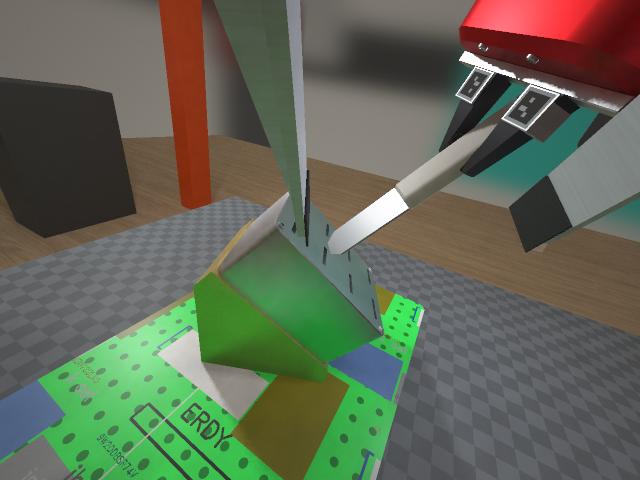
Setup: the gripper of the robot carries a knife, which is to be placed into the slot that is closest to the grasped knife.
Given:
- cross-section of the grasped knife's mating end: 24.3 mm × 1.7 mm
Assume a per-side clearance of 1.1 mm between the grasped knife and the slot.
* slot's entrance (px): (324, 255)
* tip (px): (329, 248)
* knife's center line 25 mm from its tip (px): (356, 229)
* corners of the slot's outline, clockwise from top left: (324, 246), (327, 249), (325, 266), (322, 262)
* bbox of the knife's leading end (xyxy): [327, 242, 331, 254]
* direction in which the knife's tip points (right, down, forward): [-0.76, 0.54, 0.37]
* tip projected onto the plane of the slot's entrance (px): (319, 255)
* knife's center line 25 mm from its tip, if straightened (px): (356, 229)
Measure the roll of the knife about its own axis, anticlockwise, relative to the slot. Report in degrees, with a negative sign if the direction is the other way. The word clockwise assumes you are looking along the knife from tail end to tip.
21
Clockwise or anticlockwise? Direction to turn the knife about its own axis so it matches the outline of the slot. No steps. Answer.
clockwise
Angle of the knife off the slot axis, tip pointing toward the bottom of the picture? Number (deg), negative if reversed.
0
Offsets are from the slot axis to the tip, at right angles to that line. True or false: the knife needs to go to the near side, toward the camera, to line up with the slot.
False
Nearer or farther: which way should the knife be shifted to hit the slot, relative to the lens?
Farther
